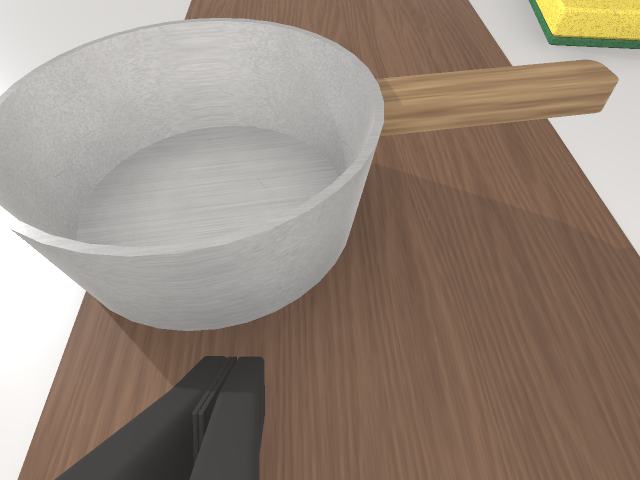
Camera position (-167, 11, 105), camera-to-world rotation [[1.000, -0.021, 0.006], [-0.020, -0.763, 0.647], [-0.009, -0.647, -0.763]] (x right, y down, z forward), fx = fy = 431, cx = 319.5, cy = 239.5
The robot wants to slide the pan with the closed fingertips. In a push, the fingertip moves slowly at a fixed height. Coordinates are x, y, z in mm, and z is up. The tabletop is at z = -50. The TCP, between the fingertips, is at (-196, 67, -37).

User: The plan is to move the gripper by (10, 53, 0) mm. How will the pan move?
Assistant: It slides, and turns counterclockwise by about 10° (seen from above).
